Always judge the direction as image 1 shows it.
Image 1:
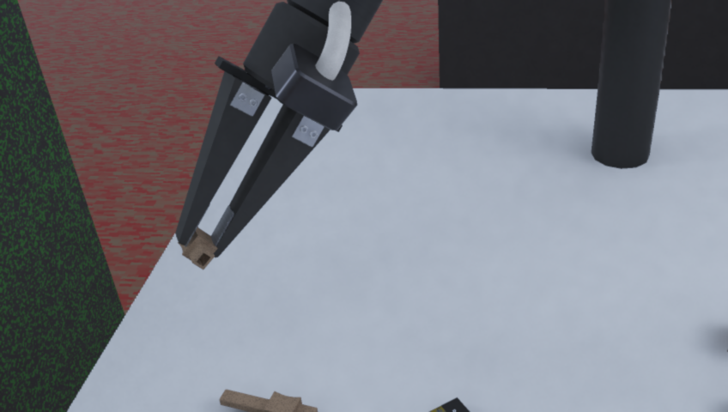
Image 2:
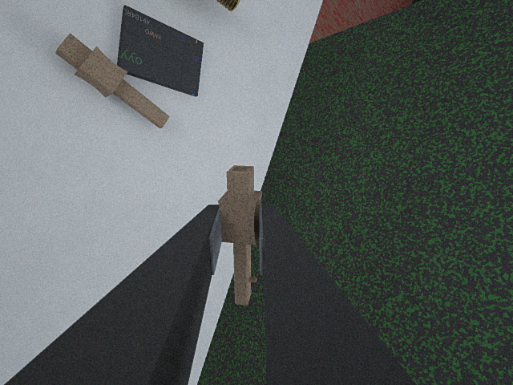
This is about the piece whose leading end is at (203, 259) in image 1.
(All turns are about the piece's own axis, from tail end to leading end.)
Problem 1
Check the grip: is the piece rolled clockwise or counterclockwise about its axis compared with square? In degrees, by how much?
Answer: 11.0° clockwise
